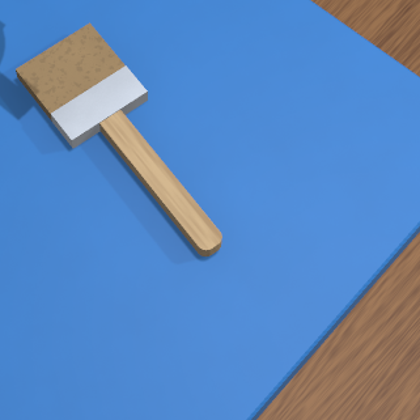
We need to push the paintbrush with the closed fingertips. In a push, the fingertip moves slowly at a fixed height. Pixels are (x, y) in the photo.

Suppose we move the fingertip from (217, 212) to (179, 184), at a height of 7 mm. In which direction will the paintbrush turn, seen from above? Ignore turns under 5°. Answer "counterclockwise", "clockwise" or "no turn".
no turn
